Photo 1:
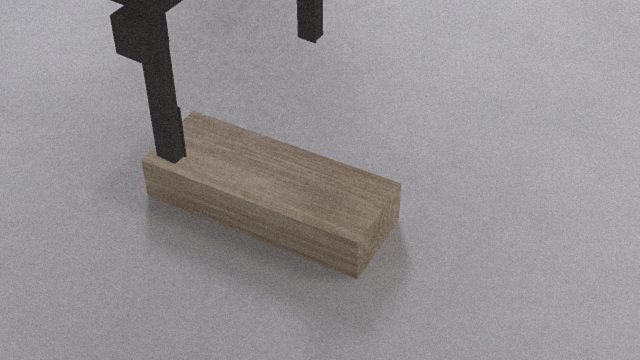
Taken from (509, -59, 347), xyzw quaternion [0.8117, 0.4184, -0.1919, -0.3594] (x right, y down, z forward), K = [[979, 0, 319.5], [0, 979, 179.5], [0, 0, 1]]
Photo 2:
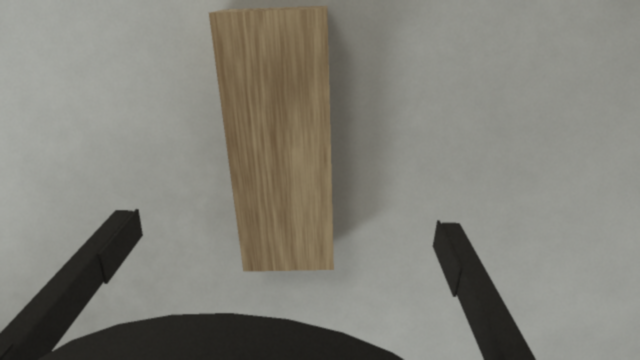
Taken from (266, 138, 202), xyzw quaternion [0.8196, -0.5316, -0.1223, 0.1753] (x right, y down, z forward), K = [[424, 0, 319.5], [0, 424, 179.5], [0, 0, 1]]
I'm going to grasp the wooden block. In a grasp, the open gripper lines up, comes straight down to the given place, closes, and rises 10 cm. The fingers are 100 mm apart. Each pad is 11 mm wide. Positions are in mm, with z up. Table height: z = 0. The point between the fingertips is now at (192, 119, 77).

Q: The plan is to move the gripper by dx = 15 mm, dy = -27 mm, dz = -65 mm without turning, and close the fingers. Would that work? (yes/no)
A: no

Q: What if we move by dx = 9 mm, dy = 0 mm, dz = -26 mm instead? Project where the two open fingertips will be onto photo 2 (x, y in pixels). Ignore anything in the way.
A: (174, 169) and (432, 179)

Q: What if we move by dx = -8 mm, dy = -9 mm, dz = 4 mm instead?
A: (156, 256) and (448, 267)

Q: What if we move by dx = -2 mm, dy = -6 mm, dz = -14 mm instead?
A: (170, 214) and (438, 224)

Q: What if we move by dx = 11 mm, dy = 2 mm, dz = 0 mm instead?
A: (142, 195) and (446, 206)

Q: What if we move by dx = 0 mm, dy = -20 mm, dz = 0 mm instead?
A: (196, 242) and (483, 253)

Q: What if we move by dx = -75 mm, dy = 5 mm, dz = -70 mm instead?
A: (149, 262) and (329, 268)
